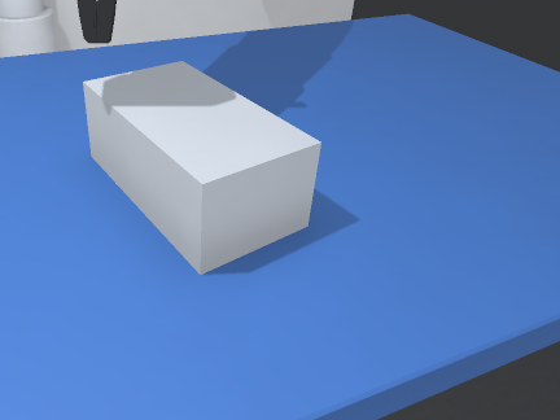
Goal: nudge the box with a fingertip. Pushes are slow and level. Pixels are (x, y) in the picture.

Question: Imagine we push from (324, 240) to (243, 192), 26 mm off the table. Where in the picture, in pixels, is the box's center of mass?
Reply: (189, 150)

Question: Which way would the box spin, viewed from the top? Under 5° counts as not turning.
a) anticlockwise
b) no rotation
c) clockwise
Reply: b
